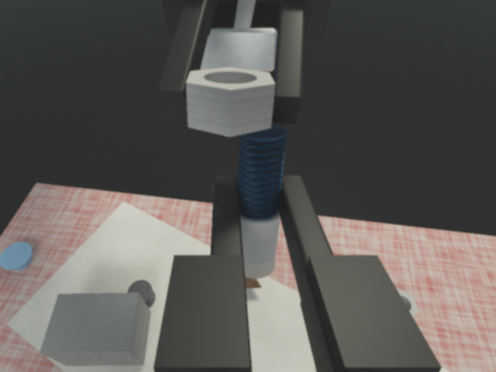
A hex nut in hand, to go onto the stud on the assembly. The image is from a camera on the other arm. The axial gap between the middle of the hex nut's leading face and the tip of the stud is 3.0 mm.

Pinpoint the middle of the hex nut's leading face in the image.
(229, 119)
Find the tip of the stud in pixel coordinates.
(263, 129)
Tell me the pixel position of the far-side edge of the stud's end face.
(262, 122)
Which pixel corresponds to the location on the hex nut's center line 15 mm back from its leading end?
(230, 82)
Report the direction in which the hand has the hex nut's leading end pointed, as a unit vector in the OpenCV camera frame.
[-0.02, 0.85, 0.53]
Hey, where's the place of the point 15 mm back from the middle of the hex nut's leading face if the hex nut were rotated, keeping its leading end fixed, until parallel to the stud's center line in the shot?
(229, 82)
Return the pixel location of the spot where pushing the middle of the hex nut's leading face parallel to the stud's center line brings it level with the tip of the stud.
(229, 126)
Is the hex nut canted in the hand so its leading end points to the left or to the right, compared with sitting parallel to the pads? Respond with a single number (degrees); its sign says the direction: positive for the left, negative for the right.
0
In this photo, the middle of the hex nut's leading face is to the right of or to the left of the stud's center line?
left
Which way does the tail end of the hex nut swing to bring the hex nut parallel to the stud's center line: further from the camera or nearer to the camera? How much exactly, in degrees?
0°
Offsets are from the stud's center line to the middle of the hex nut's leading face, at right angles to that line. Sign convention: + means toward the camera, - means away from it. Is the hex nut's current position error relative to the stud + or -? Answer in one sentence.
The error is -.
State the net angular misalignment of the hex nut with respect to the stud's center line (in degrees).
1°
